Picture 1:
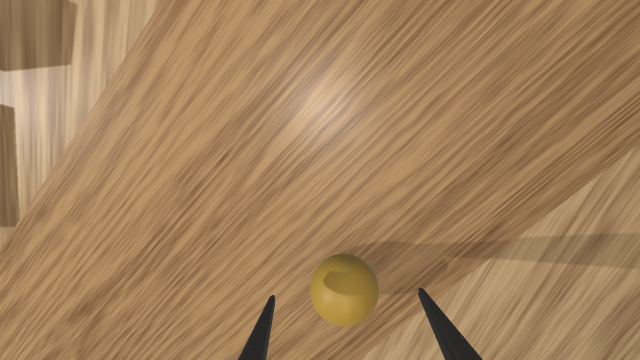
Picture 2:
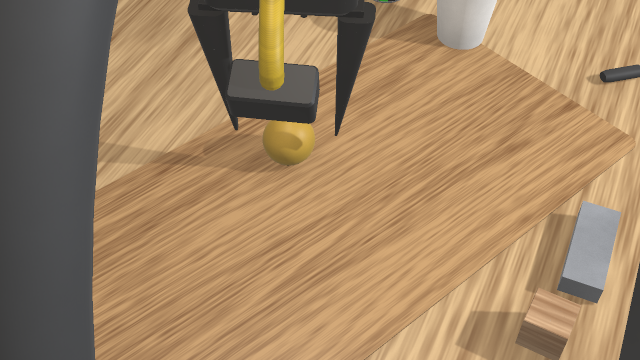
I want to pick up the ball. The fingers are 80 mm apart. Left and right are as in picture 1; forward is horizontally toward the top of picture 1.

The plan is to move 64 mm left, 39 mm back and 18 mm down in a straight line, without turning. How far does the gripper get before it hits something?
About 35 mm
